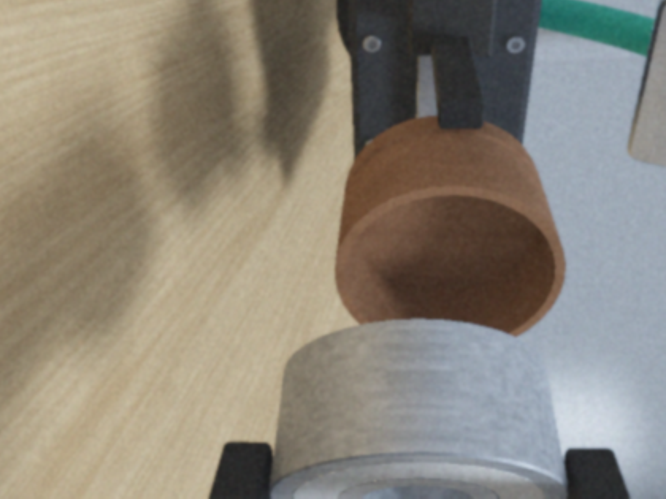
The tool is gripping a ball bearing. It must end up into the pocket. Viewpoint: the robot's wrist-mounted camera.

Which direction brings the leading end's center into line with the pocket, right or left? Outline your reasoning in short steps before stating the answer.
Leading end at [414, 380], pocket at [449, 278]
Gap along the axis ≈ 25.8 mm
Pushed straight in, it lands at [411, 262]
Its miss has a component of 36.3 px left
Scale that way ≈ 5.22 px/mm
Offset = 36.3 / 5.22 = 7.0 mm
Answer: right
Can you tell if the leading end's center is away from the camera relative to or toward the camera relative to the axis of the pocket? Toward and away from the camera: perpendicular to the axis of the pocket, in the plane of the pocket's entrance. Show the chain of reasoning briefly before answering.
Leading end at [414, 380], pocket at [449, 278]
Gap along the axis ≈ 25.8 mm
Pushed straight in, it lands at [411, 262]
Its miss has a component of 17.7 px toward the camera
Scale that way ≈ 3.81 px/mm
Offset = 17.7 / 3.81 = 4.6 mm
Answer: toward
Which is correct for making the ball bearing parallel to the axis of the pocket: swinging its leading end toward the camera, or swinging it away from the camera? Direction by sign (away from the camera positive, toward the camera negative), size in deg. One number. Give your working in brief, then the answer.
Leading end at [414, 380]
10 mm back along its center line: [416, 451]
If it were straight, that would be at [416, 443]
The difference has a component of 10.2 px away from the camera
At about 4.12 px/mm, that's 10.2 / 4.12 = 2.5 mm
Its rear end leans asin(2.5 / 10) = 14° that way, so its leading end points toward the camera
Answer: +14
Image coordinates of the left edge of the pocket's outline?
[345, 282]
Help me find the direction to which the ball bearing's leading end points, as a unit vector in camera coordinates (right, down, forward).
[0.01, -0.71, 0.70]
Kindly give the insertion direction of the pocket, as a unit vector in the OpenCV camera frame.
[0.02, -0.52, 0.86]
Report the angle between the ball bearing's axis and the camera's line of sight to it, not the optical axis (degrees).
68 deg
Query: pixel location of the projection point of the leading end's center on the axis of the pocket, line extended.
[460, 398]
